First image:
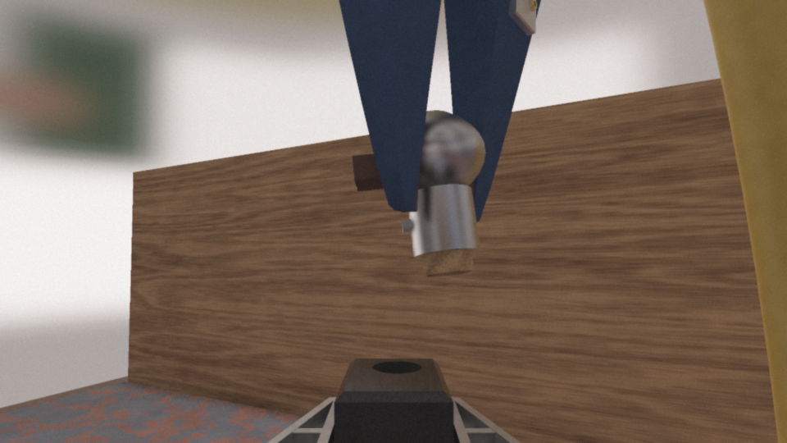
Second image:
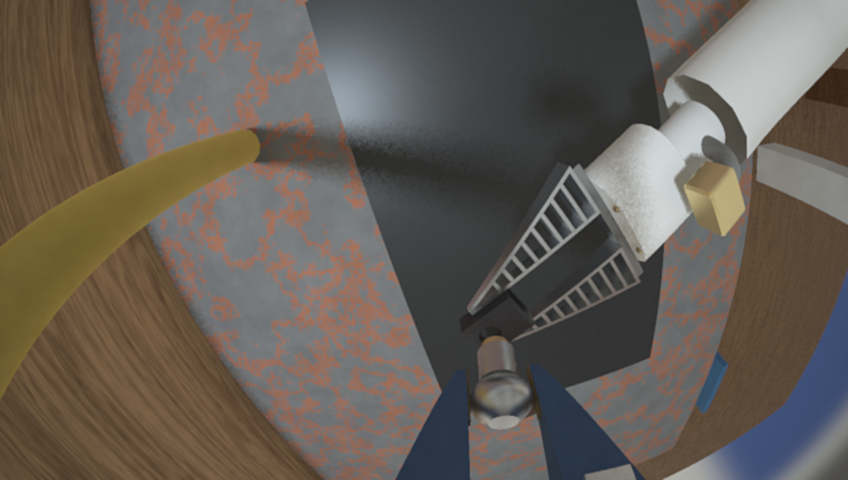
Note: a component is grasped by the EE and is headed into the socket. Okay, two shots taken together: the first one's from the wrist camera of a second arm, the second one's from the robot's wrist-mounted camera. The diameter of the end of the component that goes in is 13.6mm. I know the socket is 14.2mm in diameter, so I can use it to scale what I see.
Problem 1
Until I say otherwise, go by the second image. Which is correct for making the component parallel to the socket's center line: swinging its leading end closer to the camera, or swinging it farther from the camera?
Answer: farther

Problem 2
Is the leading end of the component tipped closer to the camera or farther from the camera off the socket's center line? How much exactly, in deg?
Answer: 9° closer

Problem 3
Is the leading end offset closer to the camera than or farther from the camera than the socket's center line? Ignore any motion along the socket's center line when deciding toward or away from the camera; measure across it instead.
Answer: closer

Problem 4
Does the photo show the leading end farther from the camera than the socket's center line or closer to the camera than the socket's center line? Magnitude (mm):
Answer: 16.6 mm closer

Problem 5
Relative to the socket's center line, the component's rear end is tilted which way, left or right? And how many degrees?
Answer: 4° left
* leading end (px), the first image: (449, 273)
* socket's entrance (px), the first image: (397, 367)
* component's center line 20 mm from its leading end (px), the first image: (440, 203)
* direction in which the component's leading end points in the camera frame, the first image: [0.10, 0.97, -0.21]
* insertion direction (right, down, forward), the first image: [0.00, 1.00, -0.07]
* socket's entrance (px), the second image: (490, 335)
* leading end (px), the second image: (494, 344)
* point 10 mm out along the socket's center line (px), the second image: (492, 345)
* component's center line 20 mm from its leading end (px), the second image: (498, 375)
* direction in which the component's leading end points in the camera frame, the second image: [0.05, -0.54, 0.84]
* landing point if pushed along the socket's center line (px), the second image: (487, 313)
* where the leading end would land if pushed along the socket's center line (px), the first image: (450, 374)
